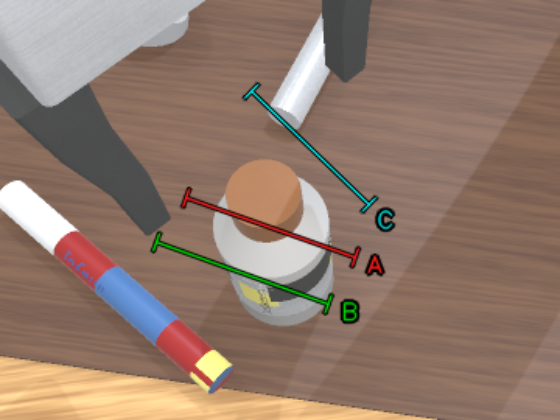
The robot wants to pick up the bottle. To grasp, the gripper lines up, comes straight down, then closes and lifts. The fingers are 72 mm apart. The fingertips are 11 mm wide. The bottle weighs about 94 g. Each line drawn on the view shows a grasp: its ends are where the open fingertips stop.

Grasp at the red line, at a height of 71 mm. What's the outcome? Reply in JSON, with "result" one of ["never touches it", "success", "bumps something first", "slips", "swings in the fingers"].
{"result": "success"}
